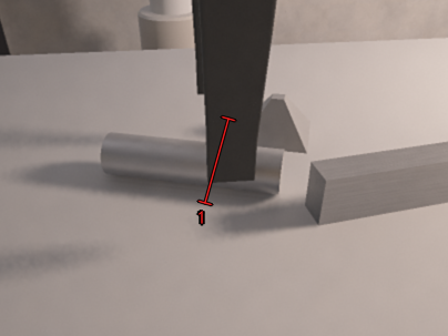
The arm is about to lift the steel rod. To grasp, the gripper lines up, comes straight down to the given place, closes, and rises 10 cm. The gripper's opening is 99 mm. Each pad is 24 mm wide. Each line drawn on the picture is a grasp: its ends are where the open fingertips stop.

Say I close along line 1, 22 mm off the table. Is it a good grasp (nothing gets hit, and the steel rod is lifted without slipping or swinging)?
No
